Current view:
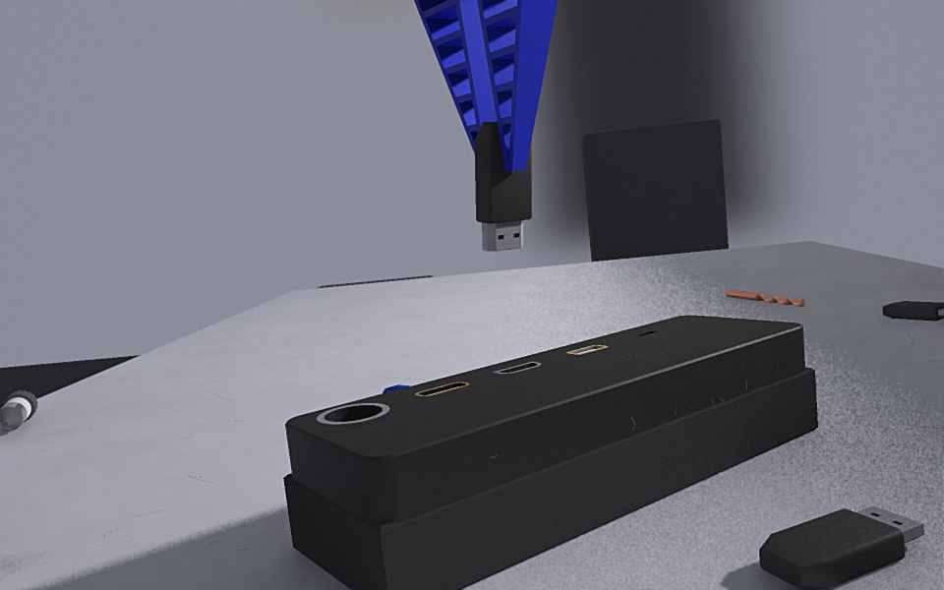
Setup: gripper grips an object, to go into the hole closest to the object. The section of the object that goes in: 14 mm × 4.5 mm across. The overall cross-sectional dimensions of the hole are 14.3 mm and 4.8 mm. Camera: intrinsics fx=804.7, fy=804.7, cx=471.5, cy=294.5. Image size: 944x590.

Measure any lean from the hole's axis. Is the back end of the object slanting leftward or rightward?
It slants rightward.

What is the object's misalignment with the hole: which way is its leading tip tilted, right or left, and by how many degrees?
Left, 5 degrees

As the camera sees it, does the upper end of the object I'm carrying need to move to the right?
No

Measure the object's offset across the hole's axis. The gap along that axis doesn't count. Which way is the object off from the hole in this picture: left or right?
left

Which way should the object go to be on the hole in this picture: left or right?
right

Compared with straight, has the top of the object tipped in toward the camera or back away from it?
It has tipped 5 degrees in toward the camera.

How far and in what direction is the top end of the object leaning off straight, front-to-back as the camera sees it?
5° toward the camera

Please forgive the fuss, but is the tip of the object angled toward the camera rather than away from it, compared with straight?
No
